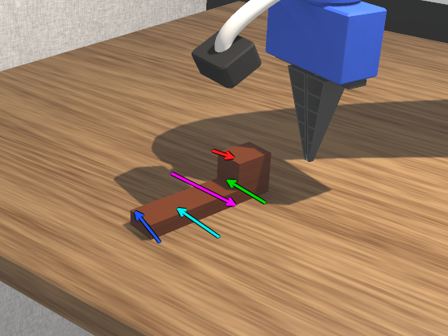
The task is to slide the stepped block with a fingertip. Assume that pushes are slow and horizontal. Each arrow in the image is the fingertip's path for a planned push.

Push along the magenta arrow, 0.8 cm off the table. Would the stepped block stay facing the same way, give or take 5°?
No.
